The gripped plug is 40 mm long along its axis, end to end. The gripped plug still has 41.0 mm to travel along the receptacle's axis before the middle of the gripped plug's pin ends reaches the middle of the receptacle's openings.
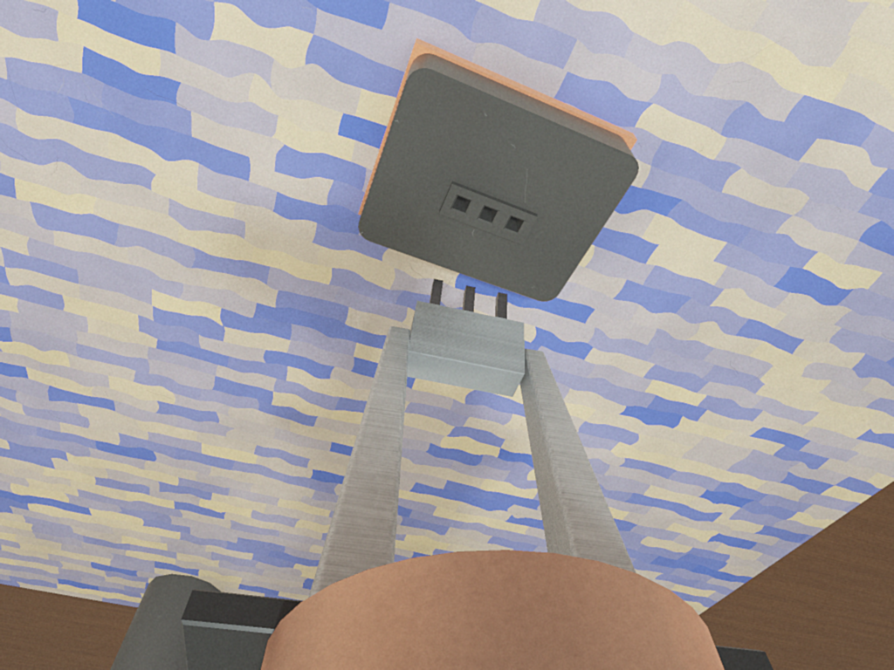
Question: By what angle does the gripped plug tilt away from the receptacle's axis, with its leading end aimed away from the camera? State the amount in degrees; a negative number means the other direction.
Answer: -8
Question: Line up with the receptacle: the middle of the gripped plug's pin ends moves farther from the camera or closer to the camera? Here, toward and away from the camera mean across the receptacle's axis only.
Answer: Closer
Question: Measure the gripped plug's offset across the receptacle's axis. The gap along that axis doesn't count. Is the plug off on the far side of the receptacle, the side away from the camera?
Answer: Yes
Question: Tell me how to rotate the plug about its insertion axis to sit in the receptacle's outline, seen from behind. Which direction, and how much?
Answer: Clockwise, 10 degrees
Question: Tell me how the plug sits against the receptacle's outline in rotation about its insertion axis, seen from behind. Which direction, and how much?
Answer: Counterclockwise, 10 degrees
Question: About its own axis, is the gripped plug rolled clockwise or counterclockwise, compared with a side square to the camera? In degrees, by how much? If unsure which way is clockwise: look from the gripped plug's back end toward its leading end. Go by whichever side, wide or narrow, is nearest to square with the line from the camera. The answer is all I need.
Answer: Clockwise, 10 degrees
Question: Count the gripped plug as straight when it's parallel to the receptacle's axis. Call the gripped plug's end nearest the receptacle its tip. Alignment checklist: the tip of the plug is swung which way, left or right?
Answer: right
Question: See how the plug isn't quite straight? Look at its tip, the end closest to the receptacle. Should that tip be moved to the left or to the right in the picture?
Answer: Left
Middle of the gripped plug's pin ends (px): [469, 289]
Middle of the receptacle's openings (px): [488, 215]
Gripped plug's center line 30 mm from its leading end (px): [464, 351]
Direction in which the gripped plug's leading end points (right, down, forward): [0.10, -0.73, 0.67]
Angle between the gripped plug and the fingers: 14 degrees
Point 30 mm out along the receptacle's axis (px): [491, 253]
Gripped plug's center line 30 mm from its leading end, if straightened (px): [470, 342]
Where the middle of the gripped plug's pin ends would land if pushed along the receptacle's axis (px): [469, 233]
